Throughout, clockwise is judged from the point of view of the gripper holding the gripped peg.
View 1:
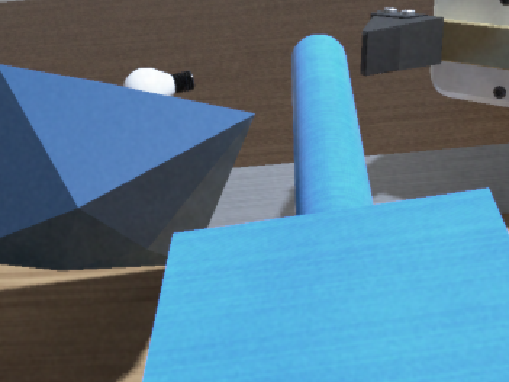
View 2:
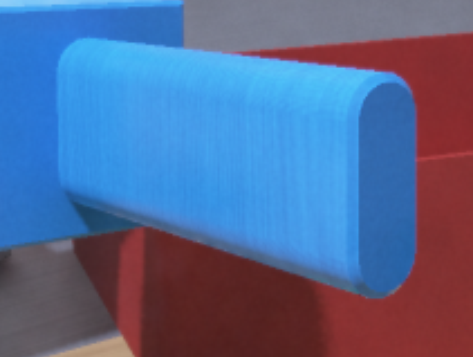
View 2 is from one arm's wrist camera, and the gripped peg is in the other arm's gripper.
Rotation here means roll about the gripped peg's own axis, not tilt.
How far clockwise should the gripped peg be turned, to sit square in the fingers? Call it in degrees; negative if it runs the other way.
+9

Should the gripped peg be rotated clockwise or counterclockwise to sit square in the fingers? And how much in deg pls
Clockwise, 9°
